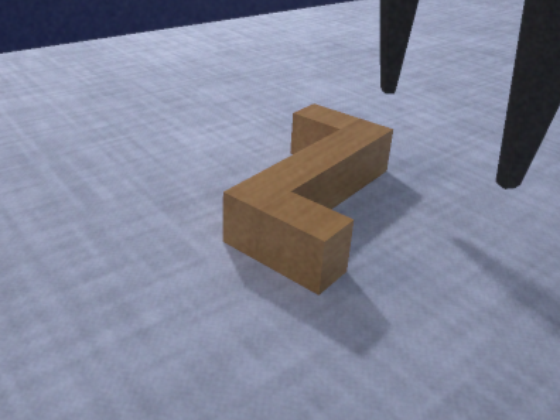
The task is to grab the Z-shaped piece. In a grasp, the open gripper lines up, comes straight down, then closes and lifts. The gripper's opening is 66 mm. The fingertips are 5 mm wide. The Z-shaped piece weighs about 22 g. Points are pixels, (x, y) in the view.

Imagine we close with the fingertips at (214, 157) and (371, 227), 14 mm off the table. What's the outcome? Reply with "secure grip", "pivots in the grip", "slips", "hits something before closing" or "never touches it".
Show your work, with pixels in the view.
Way in: clear.
The fingers overlap it by 5 mm from their tips.
Width at the pads: 14 mm
Once gripped, the pads press on it head-on.
Weight: about 22 g
Center of mass: (315, 180), 20 mm horizontally from the middle of where it's gripped
The pads can hold that.
Answer: secure grip
